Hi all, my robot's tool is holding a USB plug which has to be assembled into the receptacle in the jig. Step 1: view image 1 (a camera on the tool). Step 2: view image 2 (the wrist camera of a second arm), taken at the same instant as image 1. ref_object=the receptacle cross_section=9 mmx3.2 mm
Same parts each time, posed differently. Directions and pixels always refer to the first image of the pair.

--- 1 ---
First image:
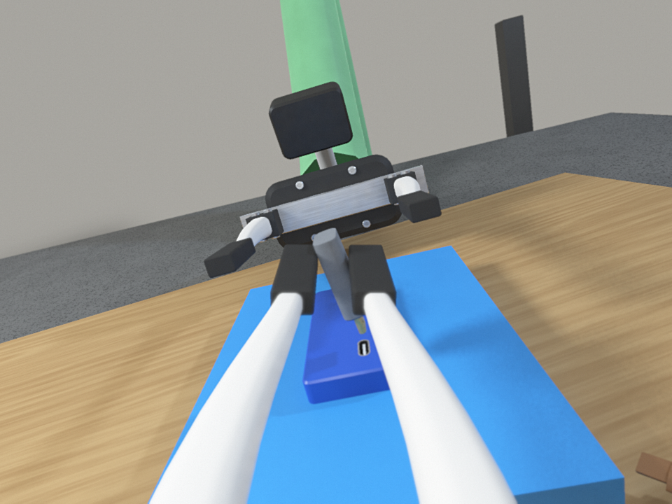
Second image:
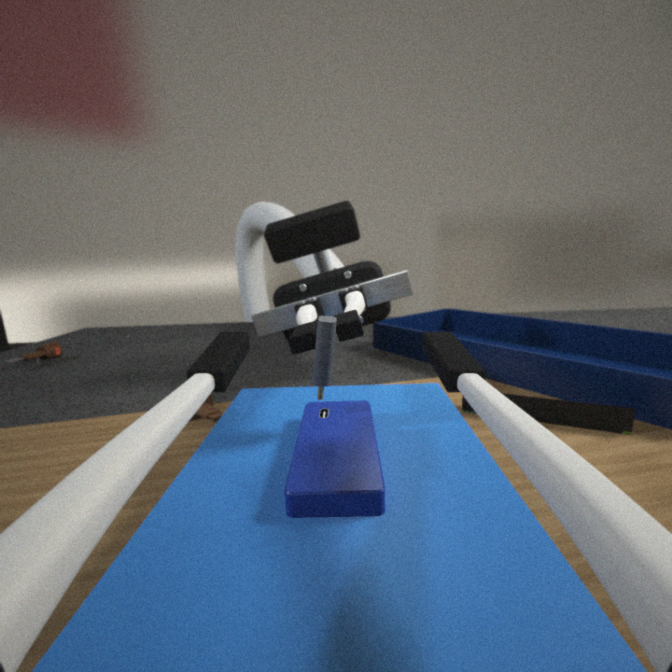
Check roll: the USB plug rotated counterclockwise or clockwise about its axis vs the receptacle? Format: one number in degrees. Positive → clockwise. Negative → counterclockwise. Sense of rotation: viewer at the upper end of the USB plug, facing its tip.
-0.9

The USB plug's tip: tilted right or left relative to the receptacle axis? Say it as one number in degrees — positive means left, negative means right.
-7.7

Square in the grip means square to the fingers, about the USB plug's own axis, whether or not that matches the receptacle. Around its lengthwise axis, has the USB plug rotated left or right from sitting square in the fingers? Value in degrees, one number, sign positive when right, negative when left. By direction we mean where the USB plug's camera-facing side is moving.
-0.4

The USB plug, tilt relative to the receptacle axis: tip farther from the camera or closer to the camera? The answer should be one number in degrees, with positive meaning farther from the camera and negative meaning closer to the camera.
-1.0
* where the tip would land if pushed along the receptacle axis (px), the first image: (367, 347)
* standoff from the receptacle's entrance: 7.6 mm

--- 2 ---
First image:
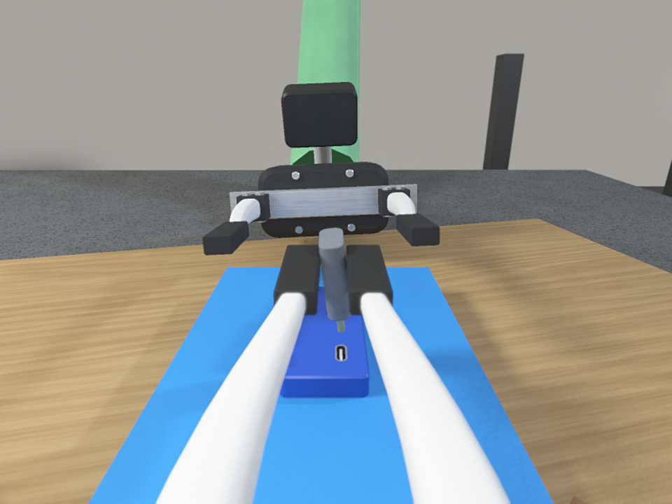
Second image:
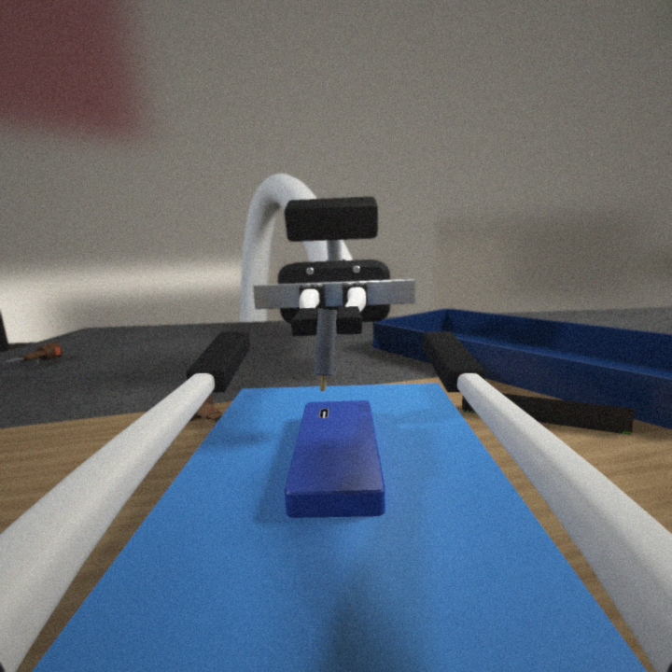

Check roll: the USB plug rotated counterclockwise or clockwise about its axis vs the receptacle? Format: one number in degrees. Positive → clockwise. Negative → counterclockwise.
0.0

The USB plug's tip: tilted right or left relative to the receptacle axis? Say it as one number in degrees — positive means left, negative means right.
-5.6

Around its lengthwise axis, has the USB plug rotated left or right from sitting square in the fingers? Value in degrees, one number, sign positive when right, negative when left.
0.4

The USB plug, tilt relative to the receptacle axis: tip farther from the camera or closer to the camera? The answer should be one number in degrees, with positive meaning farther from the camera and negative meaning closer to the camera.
9.0
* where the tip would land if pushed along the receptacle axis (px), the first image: (341, 352)
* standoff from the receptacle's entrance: 11.0 mm

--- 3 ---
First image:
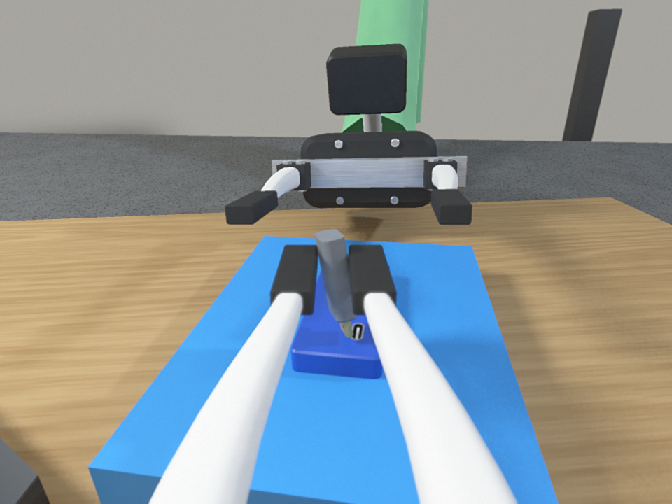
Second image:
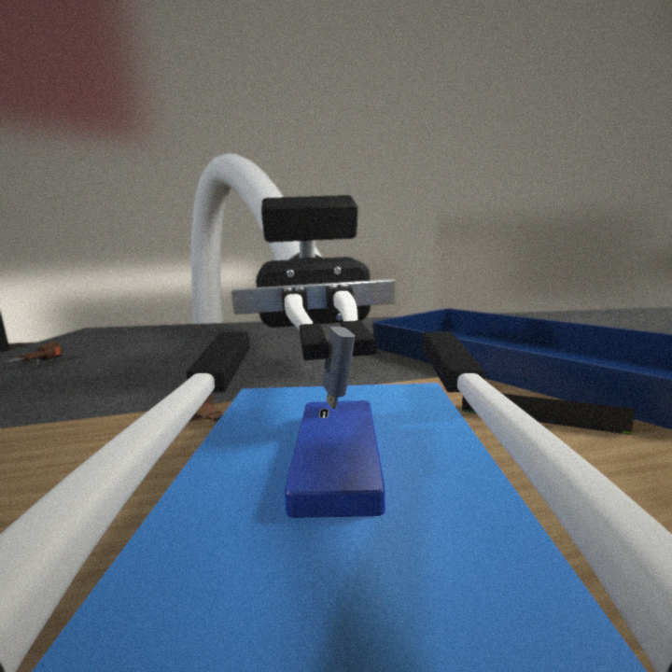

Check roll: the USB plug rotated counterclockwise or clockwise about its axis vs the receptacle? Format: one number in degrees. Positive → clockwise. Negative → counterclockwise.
-23.7

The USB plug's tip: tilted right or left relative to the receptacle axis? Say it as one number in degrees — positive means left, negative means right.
-9.8

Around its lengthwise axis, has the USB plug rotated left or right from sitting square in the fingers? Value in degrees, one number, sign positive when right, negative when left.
14.3

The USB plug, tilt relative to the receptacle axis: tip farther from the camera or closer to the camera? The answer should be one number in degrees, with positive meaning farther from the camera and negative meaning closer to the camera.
-6.2
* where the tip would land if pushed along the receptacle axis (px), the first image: (347, 337)
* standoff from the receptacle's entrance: 2.3 mm

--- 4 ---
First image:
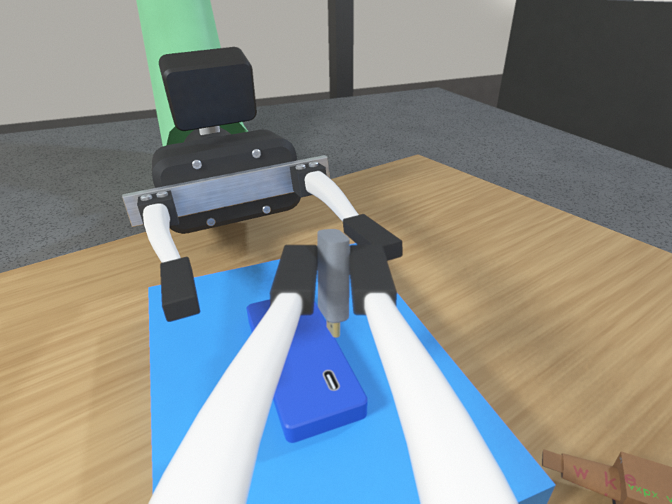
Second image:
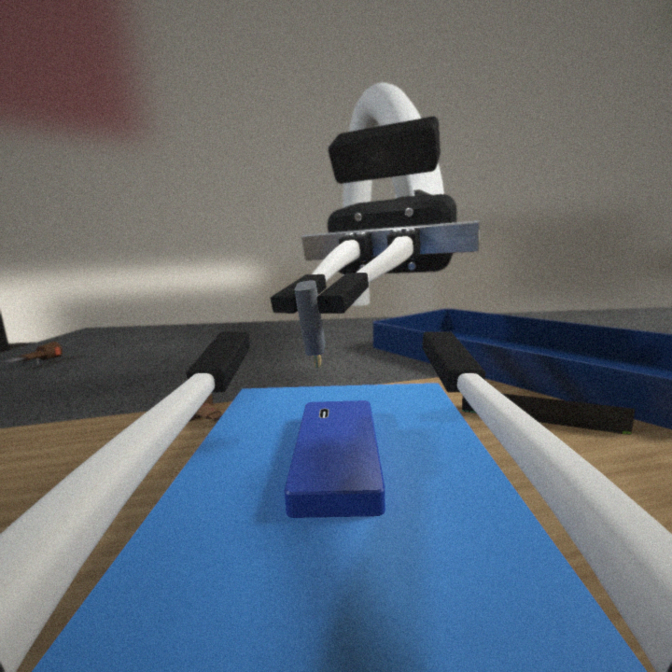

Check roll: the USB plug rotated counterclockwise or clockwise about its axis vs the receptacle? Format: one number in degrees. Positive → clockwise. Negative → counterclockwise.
1.2

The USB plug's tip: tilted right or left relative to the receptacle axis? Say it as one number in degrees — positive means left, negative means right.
1.2

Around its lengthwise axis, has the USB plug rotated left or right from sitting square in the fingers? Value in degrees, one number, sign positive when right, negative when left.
19.4

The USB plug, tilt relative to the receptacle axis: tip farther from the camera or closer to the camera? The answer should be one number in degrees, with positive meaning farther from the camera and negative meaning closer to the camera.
-11.5
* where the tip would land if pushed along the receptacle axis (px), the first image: (334, 378)
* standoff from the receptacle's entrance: 22.4 mm

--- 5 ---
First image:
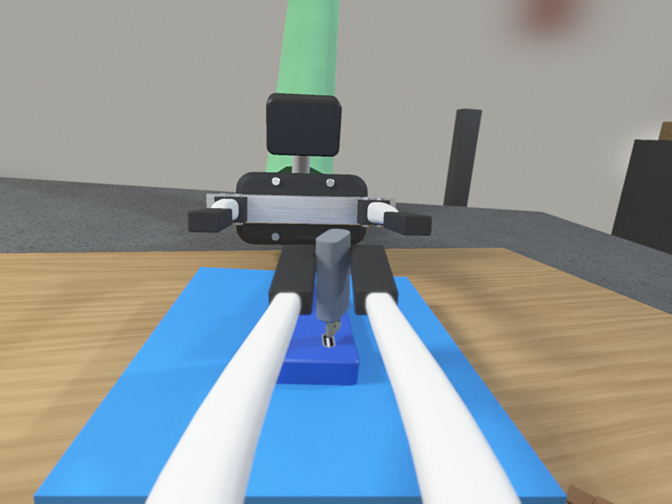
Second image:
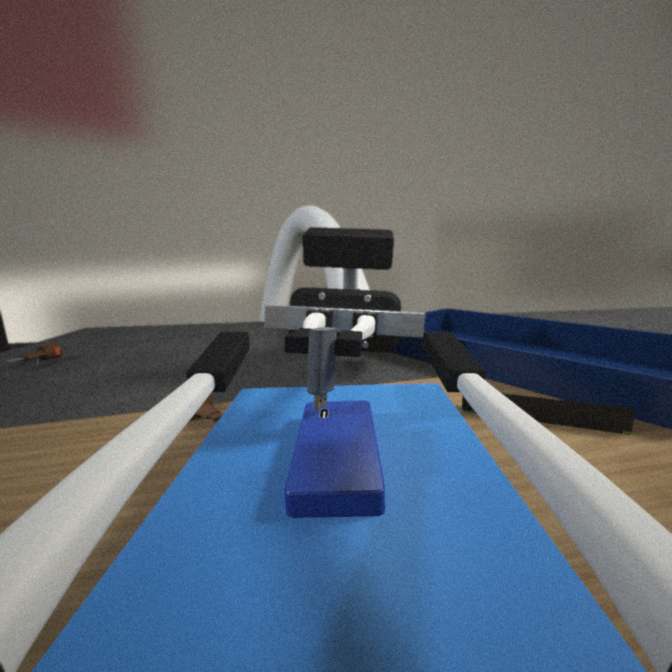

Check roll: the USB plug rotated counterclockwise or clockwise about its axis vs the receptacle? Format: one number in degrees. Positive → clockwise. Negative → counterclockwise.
28.9

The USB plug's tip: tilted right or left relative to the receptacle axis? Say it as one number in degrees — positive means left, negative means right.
-4.2

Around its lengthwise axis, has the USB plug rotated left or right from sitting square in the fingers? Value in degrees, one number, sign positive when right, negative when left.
-24.8

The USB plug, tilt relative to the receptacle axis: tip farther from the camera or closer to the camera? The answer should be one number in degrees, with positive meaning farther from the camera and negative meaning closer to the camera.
5.6
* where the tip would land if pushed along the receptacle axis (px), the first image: (332, 340)
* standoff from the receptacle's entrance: 3.1 mm
